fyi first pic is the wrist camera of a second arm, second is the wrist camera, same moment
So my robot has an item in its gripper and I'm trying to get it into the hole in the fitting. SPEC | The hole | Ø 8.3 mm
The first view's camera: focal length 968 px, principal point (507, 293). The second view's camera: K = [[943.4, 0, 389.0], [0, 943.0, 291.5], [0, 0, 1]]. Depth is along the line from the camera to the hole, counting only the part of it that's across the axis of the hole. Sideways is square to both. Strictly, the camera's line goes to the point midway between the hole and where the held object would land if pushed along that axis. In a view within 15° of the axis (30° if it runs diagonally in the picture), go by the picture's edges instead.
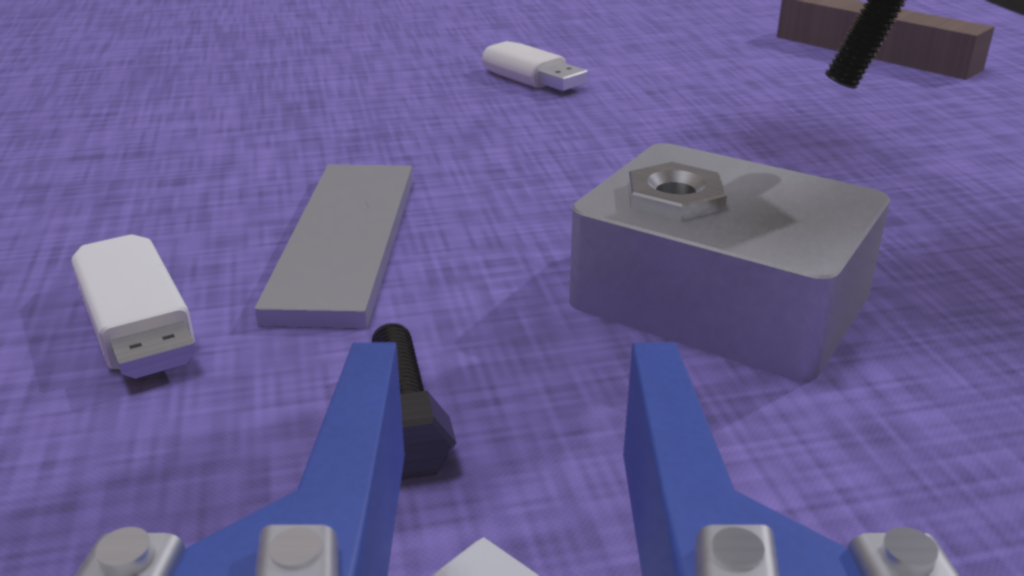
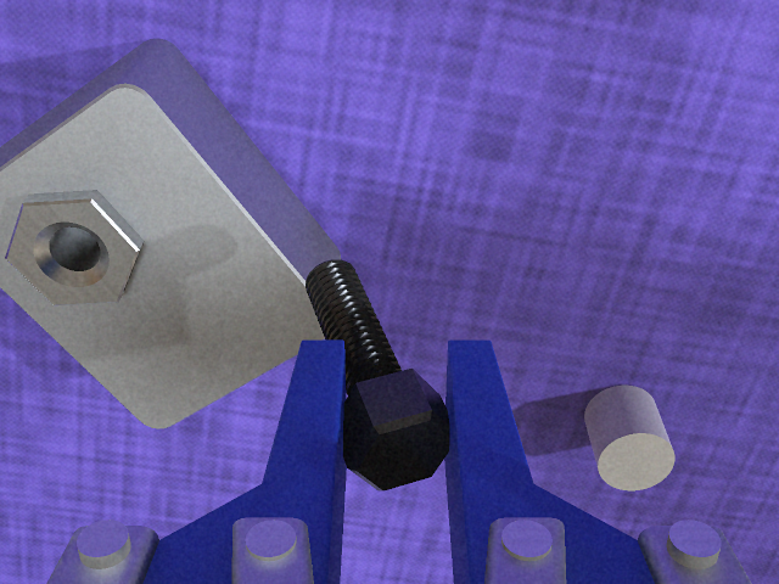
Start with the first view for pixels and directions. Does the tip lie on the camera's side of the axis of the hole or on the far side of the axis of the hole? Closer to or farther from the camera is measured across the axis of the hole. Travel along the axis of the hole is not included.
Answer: far side

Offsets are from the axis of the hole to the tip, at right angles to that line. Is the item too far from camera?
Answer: Yes

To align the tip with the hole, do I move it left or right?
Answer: left

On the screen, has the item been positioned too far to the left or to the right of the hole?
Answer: It has been positioned too far to the right.

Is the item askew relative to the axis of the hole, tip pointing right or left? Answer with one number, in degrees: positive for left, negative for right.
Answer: 20
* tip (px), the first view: (840, 81)
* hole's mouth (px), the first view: (676, 181)
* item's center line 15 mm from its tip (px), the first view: (877, 16)
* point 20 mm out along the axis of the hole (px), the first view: (685, 88)
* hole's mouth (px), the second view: (71, 255)
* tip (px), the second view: (330, 279)
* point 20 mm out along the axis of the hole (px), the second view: (31, 324)
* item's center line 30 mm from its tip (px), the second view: (395, 430)
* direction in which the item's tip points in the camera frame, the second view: [-0.31, -0.63, 0.71]
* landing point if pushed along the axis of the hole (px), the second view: (335, 232)
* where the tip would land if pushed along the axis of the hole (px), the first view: (829, 143)

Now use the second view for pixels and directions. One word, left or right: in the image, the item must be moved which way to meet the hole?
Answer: left

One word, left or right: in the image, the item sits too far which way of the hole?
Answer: right

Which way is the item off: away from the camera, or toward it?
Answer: toward
